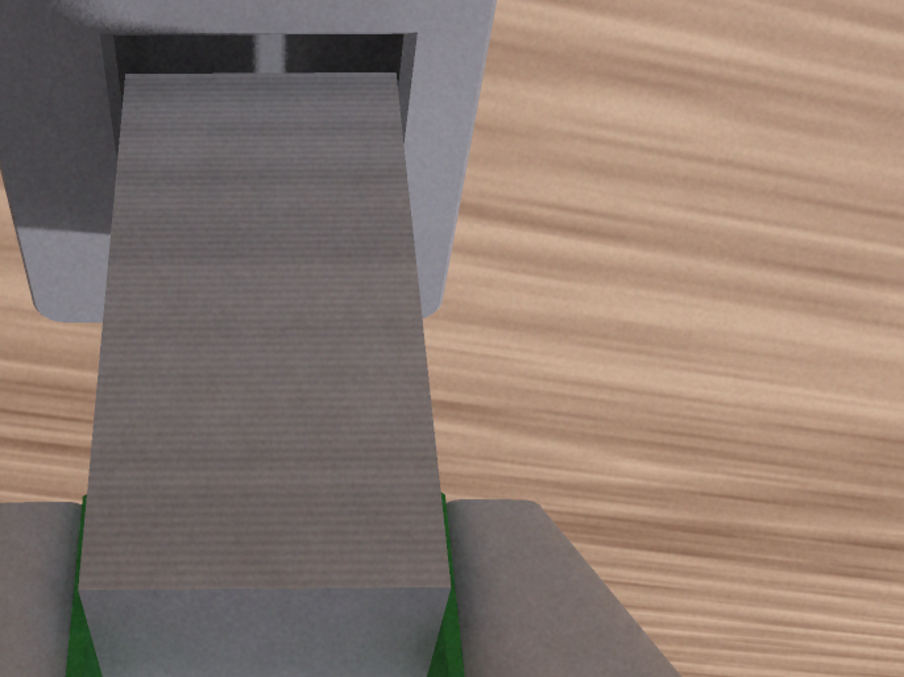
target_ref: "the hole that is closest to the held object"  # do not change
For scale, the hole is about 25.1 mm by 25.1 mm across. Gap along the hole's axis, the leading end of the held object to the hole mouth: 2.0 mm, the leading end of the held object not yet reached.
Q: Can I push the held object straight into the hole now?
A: Not yet. Shift the held object 1 mm nearer to the camera. Then slide it straight in.

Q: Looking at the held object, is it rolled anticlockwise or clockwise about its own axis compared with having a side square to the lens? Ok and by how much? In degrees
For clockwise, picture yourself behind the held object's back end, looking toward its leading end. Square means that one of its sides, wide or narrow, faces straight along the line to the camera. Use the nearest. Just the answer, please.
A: 0 deg
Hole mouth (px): (259, 148)
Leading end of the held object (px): (261, 169)
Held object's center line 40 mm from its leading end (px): (264, 556)
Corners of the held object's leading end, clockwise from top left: (125, 74), (396, 72), (377, 250), (146, 252)
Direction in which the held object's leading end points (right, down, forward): [-0.01, -0.80, 0.60]
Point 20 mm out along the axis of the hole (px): (260, 315)
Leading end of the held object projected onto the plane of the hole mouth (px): (261, 154)
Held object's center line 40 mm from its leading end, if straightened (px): (263, 555)
